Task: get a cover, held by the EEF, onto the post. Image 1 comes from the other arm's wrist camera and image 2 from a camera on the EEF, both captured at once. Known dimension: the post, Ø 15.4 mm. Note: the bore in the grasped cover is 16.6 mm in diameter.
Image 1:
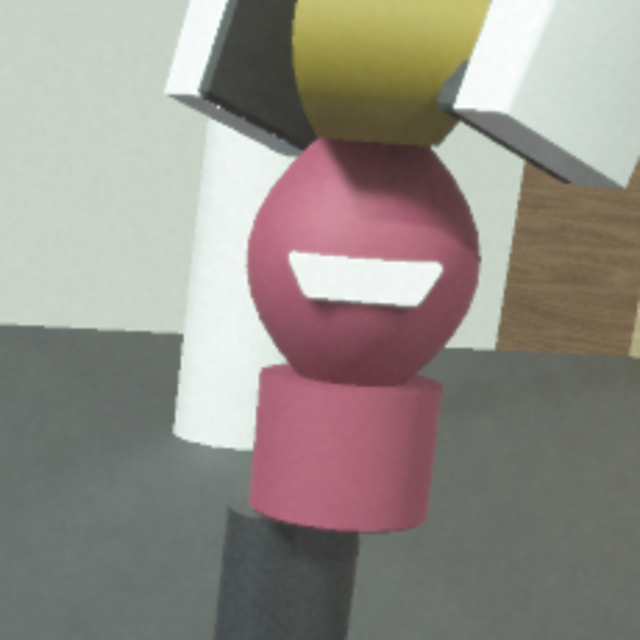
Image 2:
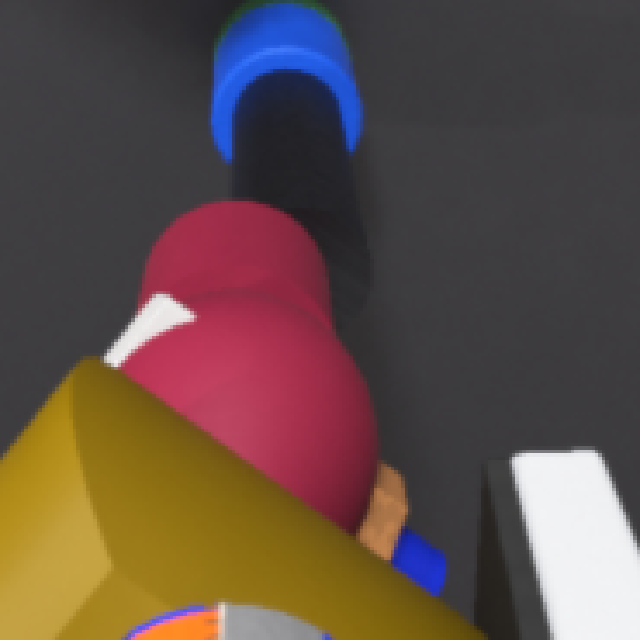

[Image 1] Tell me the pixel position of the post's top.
[295, 511]
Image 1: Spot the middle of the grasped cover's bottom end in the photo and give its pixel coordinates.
[337, 511]
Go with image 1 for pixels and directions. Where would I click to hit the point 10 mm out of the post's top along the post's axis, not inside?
[306, 422]
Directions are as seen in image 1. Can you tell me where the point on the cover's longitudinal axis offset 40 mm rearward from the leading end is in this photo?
[376, 122]
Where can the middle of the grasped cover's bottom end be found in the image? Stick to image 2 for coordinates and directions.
[235, 287]
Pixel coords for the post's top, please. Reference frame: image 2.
[300, 275]
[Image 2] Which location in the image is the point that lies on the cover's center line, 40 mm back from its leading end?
[231, 560]
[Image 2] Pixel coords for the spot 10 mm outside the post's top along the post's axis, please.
[304, 328]
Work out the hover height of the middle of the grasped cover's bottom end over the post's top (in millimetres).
1.6 mm
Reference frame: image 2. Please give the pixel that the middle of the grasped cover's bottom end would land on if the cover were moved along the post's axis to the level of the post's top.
[235, 279]
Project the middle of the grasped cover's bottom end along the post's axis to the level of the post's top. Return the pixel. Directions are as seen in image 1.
[335, 525]
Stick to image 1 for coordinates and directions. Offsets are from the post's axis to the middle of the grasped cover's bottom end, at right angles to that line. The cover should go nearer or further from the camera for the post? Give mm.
Further, 5.0 mm.
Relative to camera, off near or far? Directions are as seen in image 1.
Near
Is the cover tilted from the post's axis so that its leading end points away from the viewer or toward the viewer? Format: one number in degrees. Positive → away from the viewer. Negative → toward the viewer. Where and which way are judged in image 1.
1
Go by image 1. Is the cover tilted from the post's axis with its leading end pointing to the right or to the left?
Right
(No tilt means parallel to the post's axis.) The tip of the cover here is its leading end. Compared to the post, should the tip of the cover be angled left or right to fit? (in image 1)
Left.
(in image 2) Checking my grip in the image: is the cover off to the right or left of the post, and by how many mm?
Left, 6.8 mm
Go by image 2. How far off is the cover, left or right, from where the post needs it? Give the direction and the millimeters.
6.8 mm left
